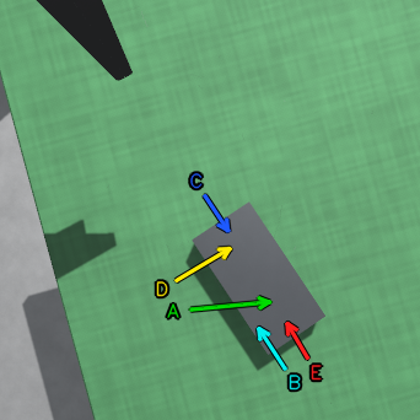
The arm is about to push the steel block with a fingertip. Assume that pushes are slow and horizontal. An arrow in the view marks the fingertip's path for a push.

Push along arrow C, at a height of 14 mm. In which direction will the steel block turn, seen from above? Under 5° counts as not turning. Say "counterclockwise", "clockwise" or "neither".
neither
